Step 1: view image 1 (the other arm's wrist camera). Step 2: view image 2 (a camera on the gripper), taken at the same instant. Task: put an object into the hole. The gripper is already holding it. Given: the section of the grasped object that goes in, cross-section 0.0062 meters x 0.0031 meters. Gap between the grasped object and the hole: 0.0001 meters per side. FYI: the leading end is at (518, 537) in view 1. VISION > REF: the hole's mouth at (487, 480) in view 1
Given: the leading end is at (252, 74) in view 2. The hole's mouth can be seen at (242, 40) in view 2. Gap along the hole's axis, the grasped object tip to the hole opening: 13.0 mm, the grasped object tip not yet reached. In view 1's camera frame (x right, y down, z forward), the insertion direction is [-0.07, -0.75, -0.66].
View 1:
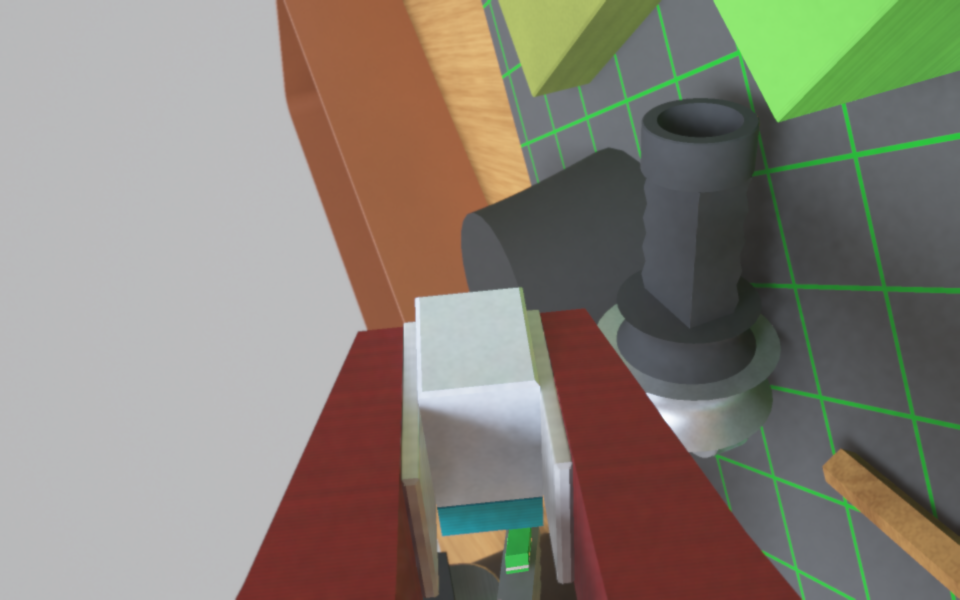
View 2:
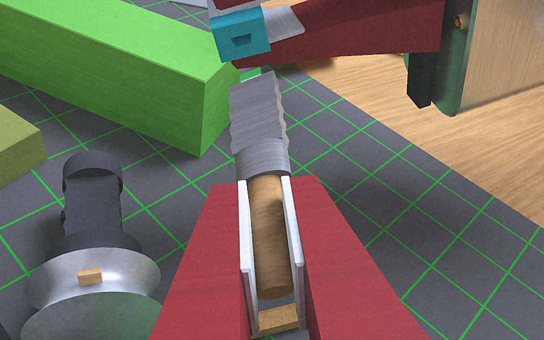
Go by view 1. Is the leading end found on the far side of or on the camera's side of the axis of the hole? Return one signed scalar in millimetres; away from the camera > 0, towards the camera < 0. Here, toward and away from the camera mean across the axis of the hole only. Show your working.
View 1: leading end at (518, 537), hole at (487, 480)
View 2: leading end at (252, 74), hole at (242, 40)
Let g be the gap along the axis, d the offset away from view 1's camera, and s the offset to the right in view 1
s ≈ 3.5 mm
In view 1 it looks 8.2 mm out along the axis: 0.6 g - 0.8 d + 0.02 s = 8.2
In view 2 it looks 0.6 mm across the axis (right is positive): -1.0 d + 0.04 s = 0.6
Solving: g = 12.9 mm, d = -0.5 mm
=> -0.5

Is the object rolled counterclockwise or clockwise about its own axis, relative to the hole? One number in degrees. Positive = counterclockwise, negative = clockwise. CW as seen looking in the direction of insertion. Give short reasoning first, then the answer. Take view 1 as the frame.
Across its leading end, its midline runs from (507, 536) to (529, 538)
Matched to the hole, that would run from (507, 538) to (529, 536)
So it's rolled about 13° counterclockwise
=> 13

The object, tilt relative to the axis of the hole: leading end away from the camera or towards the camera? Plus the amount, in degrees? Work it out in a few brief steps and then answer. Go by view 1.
Leading end at (518, 537)
10 mm back along its center line: (520, 570)
If it were straight, that would be at (521, 575)
The difference has a component of 4.9 px away from the camera
At about 6.12 px/mm, that's 4.9 / 6.12 = 0.8 mm
Its rear end leans asin(0.8 / 10) = 5° that way, so its leading end points towards the camera
=> Towards, 5°
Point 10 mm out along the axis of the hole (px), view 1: (492, 524)
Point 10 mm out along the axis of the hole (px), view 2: (246, 59)
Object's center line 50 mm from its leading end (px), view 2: (267, 213)
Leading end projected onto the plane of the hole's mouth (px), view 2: (246, 49)
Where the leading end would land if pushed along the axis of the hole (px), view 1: (515, 481)
